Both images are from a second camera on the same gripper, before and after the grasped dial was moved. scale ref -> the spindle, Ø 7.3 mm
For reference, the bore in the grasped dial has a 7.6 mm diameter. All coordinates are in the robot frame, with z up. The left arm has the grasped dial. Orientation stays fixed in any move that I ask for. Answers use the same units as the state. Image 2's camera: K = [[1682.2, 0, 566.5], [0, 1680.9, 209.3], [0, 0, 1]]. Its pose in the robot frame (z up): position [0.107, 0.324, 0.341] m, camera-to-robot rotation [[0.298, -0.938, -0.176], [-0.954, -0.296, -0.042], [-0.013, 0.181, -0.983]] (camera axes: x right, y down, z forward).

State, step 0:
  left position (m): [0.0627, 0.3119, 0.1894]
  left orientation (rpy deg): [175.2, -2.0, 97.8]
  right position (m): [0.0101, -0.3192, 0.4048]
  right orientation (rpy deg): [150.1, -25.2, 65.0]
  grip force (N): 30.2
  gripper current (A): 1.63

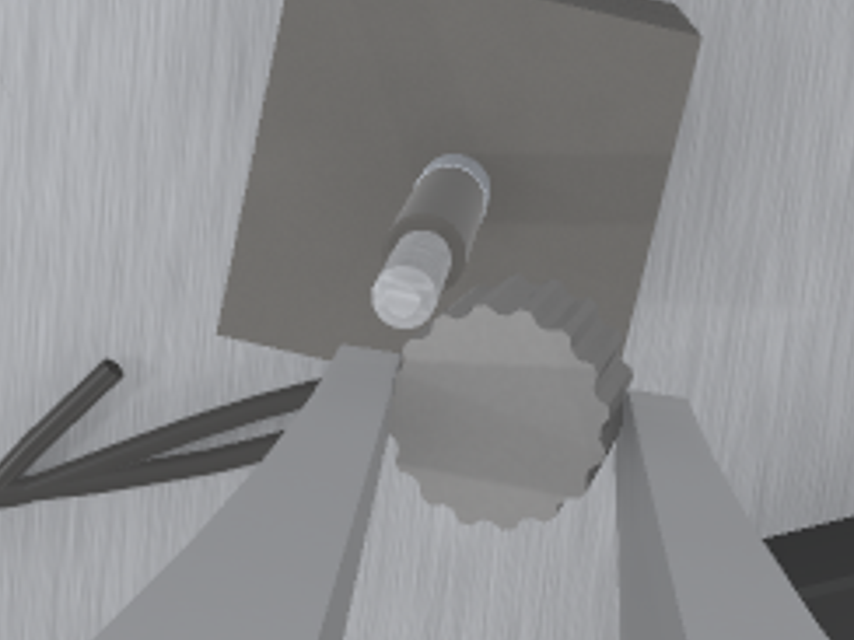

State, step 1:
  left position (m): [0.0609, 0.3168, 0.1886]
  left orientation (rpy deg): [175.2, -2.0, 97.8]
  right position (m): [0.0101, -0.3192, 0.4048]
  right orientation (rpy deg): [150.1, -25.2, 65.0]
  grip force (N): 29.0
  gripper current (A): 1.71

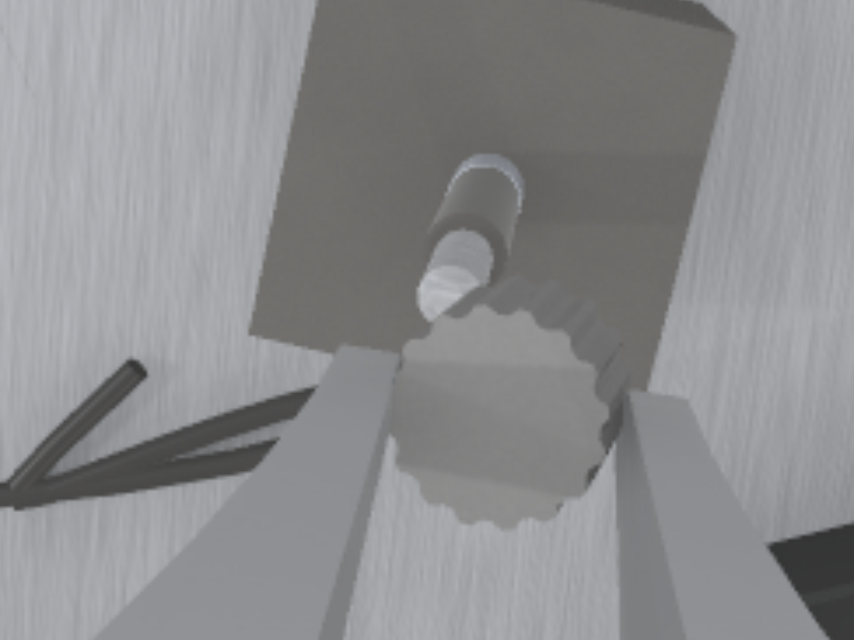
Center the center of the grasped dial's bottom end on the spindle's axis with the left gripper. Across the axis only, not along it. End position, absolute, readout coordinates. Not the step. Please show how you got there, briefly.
Now at [0.0609, 0.3168, 0.1886]
Move by [-0.0016, 0.0097, 0.0000]
x: 0.0609 - 0.0016 = 0.0593
y: 0.3168 + 0.0097 = 0.3265
z: 0.1886 + 0.0000 = 0.1886
Final answer: [0.0593, 0.3265, 0.1886]

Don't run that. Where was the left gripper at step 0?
[0.0627, 0.3119, 0.1894]
